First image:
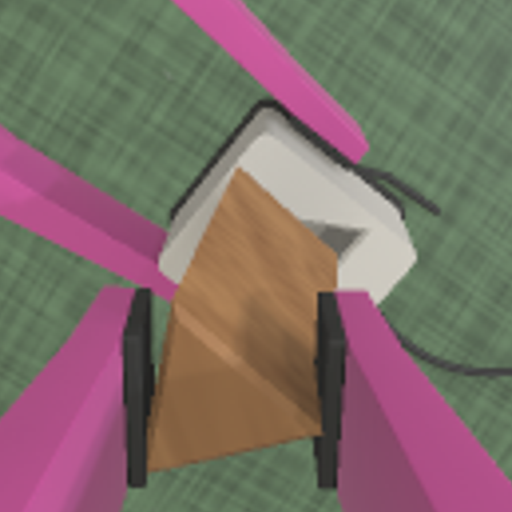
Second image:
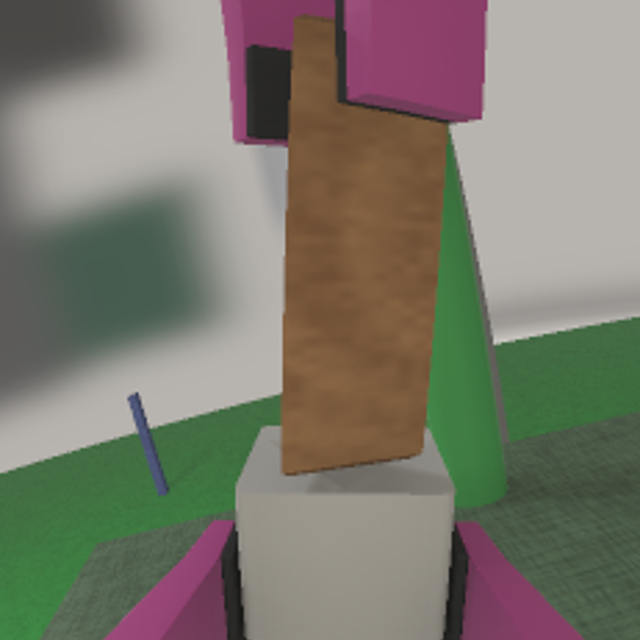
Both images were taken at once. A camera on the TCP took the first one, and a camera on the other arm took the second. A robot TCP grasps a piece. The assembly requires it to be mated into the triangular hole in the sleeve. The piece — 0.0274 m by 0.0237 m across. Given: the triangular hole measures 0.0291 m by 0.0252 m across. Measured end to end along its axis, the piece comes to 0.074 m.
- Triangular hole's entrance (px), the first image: (287, 260)
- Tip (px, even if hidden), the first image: (262, 236)
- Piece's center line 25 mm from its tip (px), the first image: (250, 279)
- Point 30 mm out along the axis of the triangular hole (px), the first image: (287, 317)
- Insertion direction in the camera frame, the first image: [0.03, -0.32, 0.95]
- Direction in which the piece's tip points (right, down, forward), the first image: [0.10, -0.32, 0.94]
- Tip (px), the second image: (335, 453)
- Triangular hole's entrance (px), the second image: (345, 454)
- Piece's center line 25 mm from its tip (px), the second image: (341, 317)
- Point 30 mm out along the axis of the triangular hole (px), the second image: (345, 299)
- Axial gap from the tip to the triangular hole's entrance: 3 mm
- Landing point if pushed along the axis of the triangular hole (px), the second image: (335, 467)
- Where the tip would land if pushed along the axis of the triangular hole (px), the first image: (263, 232)
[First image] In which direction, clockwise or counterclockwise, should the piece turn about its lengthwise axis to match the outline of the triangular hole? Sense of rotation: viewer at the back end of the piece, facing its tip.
Counterclockwise
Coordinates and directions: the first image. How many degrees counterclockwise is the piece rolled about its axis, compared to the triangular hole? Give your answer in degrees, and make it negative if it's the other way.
-34
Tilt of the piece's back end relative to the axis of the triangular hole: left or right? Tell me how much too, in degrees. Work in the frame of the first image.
4° left
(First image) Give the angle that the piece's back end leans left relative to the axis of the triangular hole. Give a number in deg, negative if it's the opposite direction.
4
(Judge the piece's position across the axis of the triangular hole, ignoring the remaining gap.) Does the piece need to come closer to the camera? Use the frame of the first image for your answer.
No.
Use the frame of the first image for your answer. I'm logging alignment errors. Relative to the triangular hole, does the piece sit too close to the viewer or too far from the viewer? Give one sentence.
It sits too close to the viewer.
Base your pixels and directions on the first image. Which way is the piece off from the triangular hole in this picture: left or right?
left
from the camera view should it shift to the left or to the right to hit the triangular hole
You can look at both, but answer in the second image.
to the right
